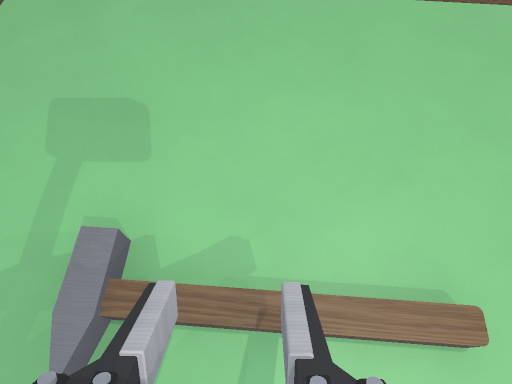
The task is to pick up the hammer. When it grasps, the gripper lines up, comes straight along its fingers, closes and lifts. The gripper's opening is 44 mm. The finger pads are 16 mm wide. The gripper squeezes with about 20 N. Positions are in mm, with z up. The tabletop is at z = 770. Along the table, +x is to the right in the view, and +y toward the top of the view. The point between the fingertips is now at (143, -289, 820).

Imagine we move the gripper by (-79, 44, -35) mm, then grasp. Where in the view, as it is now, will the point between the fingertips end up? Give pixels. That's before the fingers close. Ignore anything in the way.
(99, 232)

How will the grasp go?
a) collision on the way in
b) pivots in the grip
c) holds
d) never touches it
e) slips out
c

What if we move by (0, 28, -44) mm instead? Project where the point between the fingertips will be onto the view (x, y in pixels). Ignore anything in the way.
(237, 263)

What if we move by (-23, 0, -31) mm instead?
(188, 310)

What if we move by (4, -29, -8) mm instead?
(238, 376)

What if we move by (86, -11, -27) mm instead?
(413, 334)

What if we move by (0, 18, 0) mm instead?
(230, 258)

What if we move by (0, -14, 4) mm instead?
(227, 334)
